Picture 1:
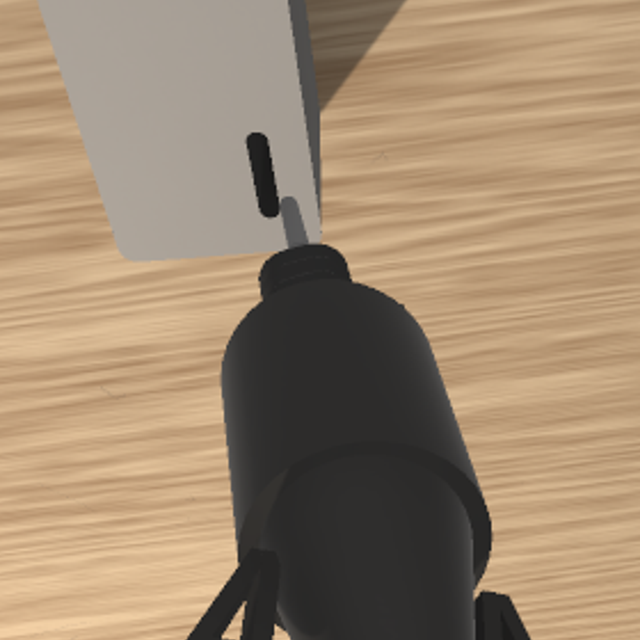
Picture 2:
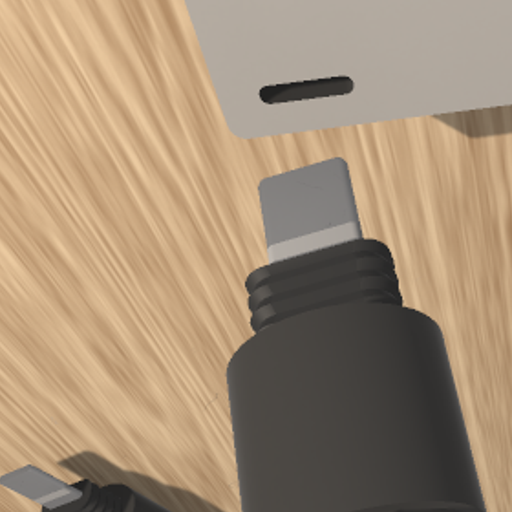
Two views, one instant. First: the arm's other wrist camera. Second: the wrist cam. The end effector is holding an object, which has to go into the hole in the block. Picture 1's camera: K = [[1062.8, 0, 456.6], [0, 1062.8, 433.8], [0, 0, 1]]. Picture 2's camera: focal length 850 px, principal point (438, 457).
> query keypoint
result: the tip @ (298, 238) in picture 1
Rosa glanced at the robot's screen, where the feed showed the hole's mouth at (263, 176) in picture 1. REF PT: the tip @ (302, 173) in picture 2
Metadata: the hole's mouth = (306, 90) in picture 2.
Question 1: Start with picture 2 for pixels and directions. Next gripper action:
Swing the object's tail end 8° left and 6° towards the camera, pivoting on its tip. Turn it 6° clockwise, as seen from its tail end. Move the object 0.6 mm right and 4.9 mm towards the camera. Then slide it straight in.
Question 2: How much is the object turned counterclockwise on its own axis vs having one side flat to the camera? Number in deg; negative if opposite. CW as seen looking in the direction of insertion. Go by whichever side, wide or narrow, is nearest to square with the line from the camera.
11
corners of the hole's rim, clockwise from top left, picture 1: (244, 133), (266, 132), (281, 216), (260, 218)
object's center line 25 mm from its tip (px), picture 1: (323, 348)
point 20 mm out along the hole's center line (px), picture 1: (259, 267)
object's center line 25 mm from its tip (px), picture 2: (328, 316)
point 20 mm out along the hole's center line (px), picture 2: (306, 181)
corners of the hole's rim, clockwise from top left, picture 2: (257, 86), (351, 74), (354, 93), (262, 105)
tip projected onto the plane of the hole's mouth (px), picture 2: (302, 119)
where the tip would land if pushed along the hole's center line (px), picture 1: (299, 184)
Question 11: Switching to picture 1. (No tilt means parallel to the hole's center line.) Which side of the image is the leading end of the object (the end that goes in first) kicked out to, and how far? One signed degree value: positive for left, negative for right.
6°
